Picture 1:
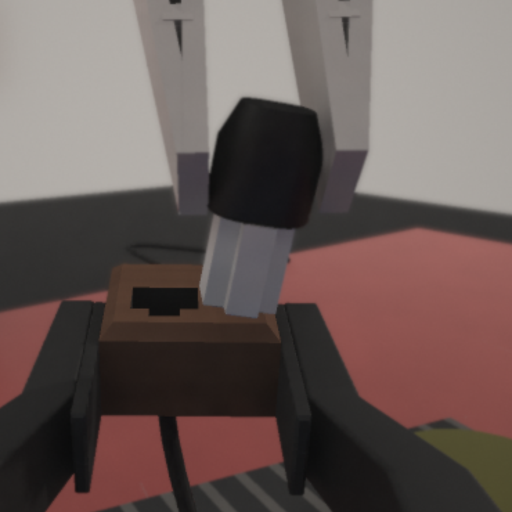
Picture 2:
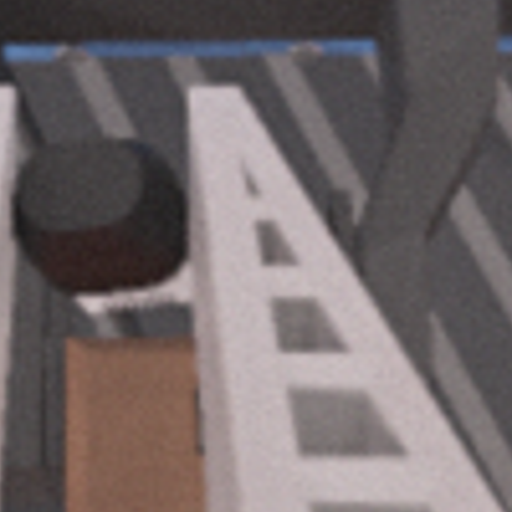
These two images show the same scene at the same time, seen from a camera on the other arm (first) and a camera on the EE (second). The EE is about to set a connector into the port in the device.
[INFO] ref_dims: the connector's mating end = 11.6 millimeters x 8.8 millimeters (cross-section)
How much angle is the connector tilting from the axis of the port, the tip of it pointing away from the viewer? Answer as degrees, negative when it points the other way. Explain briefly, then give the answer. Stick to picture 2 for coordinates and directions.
Tip at x=140, y=275
30 mm back along its center line: x=83, y=190
If it were straight, that would be at x=136, y=151
The difference has a component of 39.7 px toward the viewer
At about 10.08 px/mm, that's 39.7 / 10.08 = 3.9 mm
Its back end leans asin(3.9 / 30) = 7° that way, so its tip points away from the viewer
=> 7
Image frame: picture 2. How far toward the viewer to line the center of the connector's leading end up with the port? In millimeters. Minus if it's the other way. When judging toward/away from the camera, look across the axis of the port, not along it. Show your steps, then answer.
Picture 2: tip at x=140, y=275, port at x=253, y=420
Picture 1: tip at x=236, y=300, port at x=164, y=298
Let g be the gap along the axis, d the offset away from picture 2's camera, and s the offset to the right in picture 2
s ≈ -12.8 mm
In picture 2 it looks 12.1 mm out along the axis: 0.3 g + 0.95 d + 0.11 s = 12.1
In picture 1 it looks -0.5 mm out along the axis: 0.84 g - 0.54 d + 0.06 s = -0.5
Solving: g = 7.9 mm, d = 11.7 mm
=> 11.7
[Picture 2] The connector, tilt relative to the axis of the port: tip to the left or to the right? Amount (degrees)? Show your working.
Tip at x=140, y=275
30 mm back along its center line: x=83, y=190
If it were straight, that would be at x=136, y=151
The difference has a component of 49.7 px to the left
At about 10.81 px/mm, that's 49.7 / 10.81 = 4.6 mm
Its back end leans asin(4.6 / 30) = 9° that way, so its tip points to the right
=> 9° right
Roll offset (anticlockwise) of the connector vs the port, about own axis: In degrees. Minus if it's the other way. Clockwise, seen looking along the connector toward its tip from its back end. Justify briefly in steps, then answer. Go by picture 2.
Across its tip, its midline runs from x=87, y=281 to x=193, y=269
Matched to the port, that would run from x=87, y=278 to x=193, y=271
So it's rolled about 3° anticlockwise
=> 3
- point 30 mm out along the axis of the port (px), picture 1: x=165, y=142
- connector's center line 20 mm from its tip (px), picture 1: x=261, y=183
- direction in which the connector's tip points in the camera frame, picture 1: [-0.17, 0.95, 0.25]
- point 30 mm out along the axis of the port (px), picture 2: x=267, y=317
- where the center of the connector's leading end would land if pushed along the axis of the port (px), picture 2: x=140, y=302
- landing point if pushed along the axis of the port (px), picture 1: x=234, y=341
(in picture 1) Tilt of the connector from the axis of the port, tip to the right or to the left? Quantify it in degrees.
9° left
